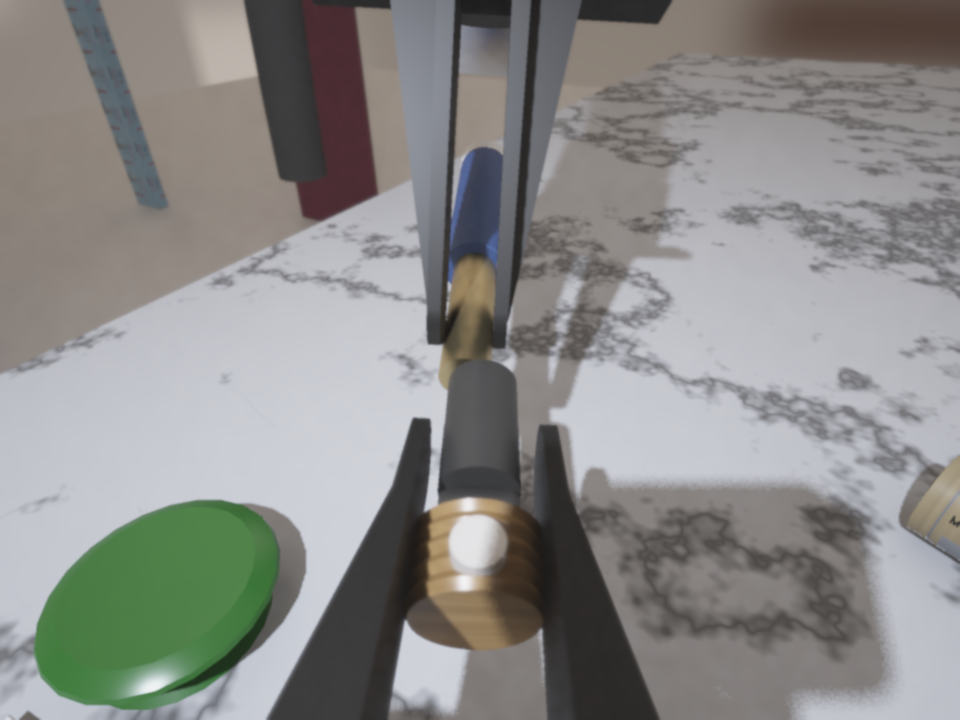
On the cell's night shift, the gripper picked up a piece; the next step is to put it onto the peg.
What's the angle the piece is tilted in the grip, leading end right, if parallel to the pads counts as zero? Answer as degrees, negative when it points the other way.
-1
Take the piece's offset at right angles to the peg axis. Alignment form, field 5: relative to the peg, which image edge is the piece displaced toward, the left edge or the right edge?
Right edge
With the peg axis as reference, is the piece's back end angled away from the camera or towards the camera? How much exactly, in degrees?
towards, 1 degree
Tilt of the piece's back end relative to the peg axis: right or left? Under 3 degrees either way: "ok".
ok
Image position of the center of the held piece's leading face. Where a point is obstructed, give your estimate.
[482, 384]
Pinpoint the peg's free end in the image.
[464, 377]
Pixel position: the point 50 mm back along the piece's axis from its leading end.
[476, 556]
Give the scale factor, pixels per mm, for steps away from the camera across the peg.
2.6
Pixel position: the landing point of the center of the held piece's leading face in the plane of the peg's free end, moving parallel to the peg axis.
[483, 378]
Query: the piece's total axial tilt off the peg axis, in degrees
2 degrees
